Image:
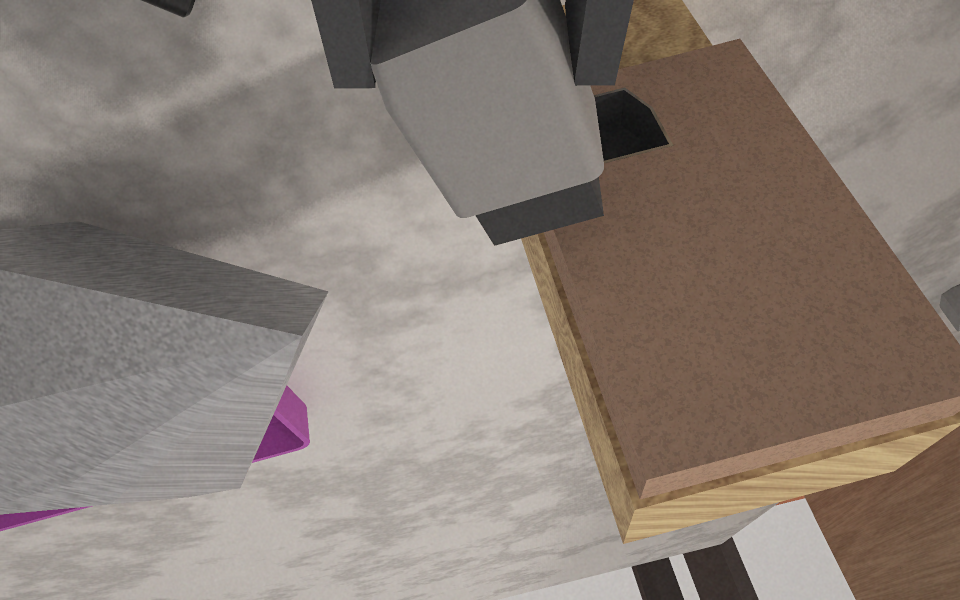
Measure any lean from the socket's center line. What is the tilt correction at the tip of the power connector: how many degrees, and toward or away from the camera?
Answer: 4° away from the camera
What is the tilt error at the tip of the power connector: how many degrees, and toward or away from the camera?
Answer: 4° toward the camera
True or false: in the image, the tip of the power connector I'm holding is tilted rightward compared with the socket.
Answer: True
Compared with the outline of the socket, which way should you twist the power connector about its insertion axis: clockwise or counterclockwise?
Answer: Twist it counterclockwise.
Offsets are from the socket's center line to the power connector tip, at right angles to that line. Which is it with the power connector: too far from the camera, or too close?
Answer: Too close to the camera, 21.5 mm.
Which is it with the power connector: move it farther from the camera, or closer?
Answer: Move it farther from the camera, 21.5 mm.
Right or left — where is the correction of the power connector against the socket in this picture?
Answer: Right
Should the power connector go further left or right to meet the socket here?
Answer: right
